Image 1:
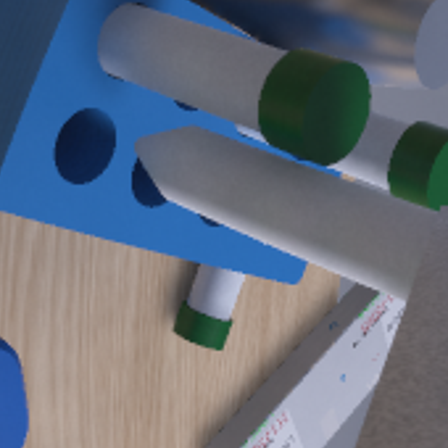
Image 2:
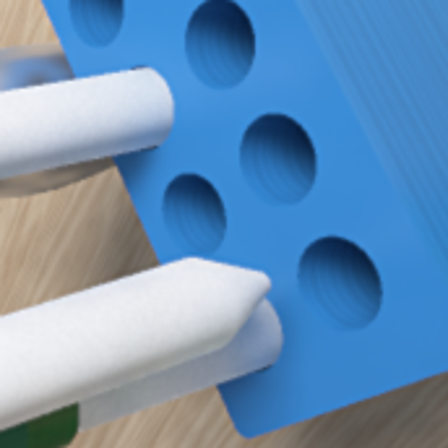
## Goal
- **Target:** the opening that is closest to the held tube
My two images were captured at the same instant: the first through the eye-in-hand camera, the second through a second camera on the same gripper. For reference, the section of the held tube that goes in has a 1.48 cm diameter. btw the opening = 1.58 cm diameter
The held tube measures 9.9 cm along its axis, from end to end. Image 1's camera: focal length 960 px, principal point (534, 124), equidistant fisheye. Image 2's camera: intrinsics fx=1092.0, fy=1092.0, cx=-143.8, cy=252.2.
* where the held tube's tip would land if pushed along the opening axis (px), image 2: (306, 269)
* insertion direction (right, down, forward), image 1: [-0.87, -0.27, 0.41]
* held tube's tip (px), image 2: (261, 283)
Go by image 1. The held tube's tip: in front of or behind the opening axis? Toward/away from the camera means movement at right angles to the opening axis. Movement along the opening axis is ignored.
behind
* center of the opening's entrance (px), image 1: (85, 146)
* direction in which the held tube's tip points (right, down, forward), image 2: [0.87, -0.23, 0.43]
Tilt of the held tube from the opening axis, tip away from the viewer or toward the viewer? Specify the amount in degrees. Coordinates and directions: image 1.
away, 1 degree
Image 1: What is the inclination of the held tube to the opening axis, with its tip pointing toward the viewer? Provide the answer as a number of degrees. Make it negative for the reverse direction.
-1
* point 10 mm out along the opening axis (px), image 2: (294, 298)
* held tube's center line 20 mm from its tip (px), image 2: (167, 315)
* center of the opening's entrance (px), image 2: (338, 284)
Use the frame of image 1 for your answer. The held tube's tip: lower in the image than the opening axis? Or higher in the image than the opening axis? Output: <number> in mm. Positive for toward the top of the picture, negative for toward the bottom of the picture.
5
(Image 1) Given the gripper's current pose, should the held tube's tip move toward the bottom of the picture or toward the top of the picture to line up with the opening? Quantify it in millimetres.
down, 5 mm
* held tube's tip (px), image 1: (141, 145)
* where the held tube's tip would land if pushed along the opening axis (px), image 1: (109, 131)
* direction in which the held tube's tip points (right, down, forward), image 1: [-0.87, -0.24, 0.43]
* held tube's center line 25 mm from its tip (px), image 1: (229, 181)
